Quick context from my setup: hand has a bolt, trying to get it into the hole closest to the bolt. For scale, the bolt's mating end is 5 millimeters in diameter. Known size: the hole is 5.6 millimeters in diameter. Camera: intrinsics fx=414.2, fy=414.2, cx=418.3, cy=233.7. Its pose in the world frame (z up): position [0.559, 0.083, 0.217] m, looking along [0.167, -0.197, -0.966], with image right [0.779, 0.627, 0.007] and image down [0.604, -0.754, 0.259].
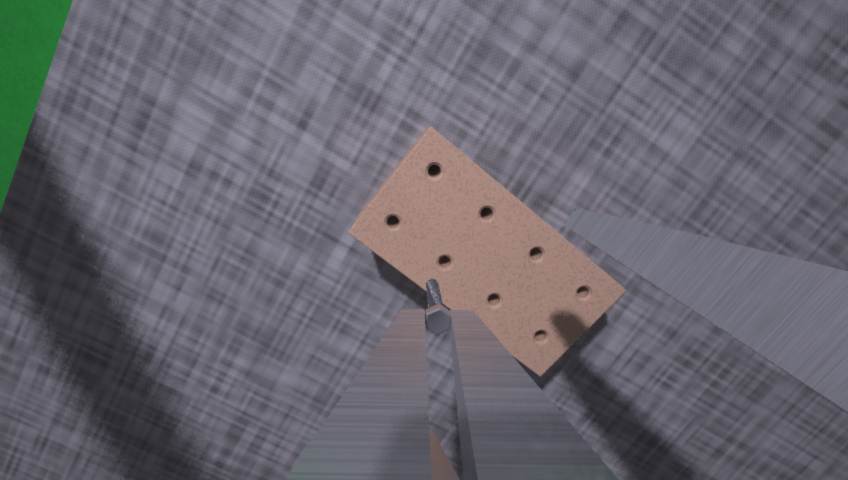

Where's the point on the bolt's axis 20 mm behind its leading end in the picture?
(435, 302)
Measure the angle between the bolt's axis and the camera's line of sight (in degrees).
18
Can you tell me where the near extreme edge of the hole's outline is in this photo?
(444, 257)
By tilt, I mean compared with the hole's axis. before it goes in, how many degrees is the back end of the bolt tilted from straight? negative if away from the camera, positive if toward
+4°
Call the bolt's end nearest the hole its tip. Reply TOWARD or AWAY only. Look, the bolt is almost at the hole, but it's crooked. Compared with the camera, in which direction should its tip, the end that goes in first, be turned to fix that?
TOWARD
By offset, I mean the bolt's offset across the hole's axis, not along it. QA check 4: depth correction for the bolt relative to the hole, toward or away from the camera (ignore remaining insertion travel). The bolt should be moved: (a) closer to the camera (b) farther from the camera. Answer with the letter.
b
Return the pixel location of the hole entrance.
(445, 262)
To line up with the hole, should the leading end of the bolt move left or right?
Right
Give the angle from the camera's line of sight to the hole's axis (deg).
19
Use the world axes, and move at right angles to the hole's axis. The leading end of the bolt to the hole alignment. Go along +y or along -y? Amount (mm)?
3.9 mm +y
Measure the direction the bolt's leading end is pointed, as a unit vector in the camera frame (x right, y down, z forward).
[-0.02, -0.20, 0.98]
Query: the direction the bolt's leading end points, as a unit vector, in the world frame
[0.03, -0.06, -1.00]
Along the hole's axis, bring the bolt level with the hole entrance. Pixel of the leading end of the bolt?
(430, 262)
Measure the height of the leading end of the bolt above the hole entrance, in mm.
26.7
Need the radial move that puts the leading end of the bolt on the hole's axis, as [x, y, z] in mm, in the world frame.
[5.5, 3.9, 0.0]
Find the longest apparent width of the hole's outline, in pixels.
13
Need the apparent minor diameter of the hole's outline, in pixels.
12
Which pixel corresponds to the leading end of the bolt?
(432, 284)
